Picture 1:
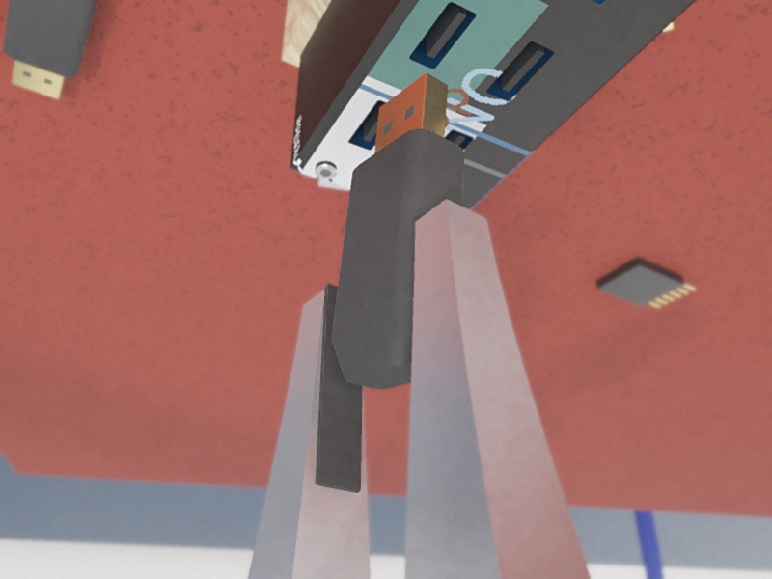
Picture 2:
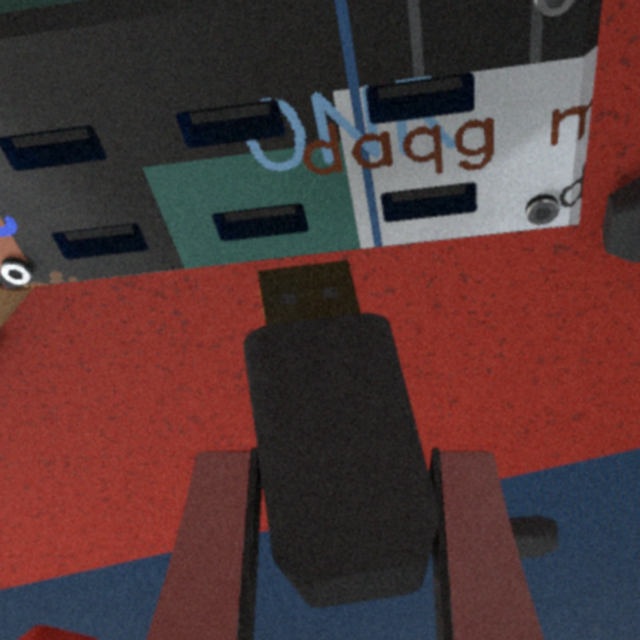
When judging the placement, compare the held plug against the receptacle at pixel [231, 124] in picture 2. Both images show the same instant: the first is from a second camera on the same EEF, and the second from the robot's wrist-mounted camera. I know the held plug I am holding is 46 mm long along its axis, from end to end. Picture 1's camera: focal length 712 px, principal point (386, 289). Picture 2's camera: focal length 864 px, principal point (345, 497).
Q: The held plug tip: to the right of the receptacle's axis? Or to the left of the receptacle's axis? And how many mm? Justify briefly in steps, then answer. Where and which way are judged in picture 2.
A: Leading end at (303, 276), receptacle at (231, 124)
Gap along the axis ≈ 8.7 mm
Pushed straight in, it lands at (305, 229)
Its miss has a component of 80.3 px to the right
Scale that way ≈ 7.81 px/mm
Offset = 80.3 / 7.81 = 10.3 mm
=> 10.3 mm right
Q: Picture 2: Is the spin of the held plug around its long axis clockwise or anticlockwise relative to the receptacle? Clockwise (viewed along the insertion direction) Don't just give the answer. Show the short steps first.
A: Across its leading end, its midline runs from (258, 282) to (348, 271)
Matched to the receptacle, that would run from (259, 286) to (348, 266)
So it's rolled about 9° clockwise
=> clockwise
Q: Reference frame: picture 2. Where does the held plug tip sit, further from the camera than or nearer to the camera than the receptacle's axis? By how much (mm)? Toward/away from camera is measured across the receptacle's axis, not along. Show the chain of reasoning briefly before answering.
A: Picture 2: leading end at (303, 276), receptacle at (231, 124)
Picture 1: leading end at (412, 96), receptacle at (519, 72)
Let g be the gap along the axis, d the offset away from picture 2's camera, and s the offset to the right in picture 2
s ≈ 10.3 mm
In picture 2 it looks 16.8 mm out along the axis: 0.6 g + 0.8 d - 0.06 s = 16.8
In picture 1 it looks 0.4 mm out along the axis: 0.69 g - 0.62 d + 0.37 s = 0.4
Solving: g = 8.7 mm, d = 15.2 mm
=> 15.2 mm further
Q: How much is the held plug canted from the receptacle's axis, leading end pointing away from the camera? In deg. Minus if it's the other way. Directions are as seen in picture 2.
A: 2
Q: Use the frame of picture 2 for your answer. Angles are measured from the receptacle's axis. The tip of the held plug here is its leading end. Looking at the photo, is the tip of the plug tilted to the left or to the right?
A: To the left.
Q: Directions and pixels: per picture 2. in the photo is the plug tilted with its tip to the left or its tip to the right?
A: left
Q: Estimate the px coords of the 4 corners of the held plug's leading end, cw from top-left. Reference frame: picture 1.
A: (378, 107), (426, 70), (449, 84), (400, 118)
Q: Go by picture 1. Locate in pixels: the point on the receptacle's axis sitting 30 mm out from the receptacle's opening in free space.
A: (538, 218)
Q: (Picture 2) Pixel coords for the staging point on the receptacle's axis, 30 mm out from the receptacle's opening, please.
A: (211, 312)
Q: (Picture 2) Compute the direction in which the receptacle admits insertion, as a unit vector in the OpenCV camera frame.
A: [0.00, -0.86, 0.51]
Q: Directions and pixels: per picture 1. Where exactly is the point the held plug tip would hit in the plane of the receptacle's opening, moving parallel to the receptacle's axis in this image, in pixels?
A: (411, 57)
